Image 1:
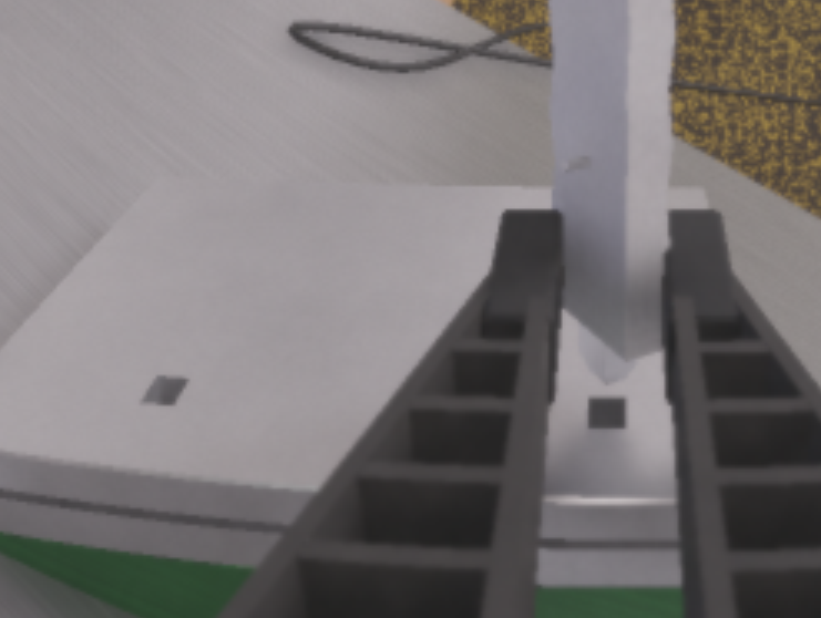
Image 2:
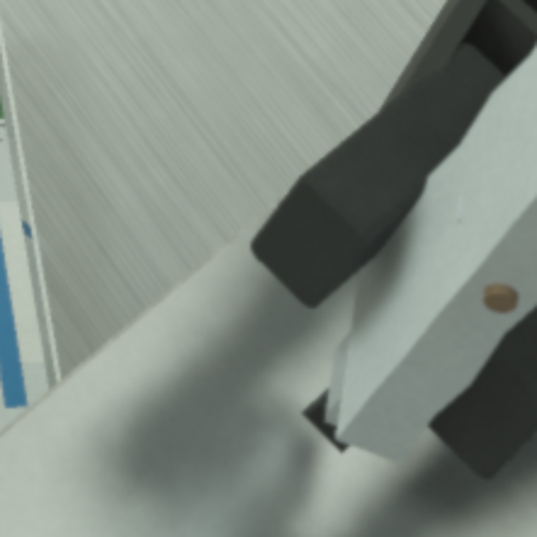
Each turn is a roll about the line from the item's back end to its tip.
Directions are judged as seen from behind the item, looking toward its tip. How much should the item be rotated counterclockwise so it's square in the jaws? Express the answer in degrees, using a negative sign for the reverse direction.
-31

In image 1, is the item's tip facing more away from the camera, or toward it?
Away

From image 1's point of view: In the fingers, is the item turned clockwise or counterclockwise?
Counterclockwise
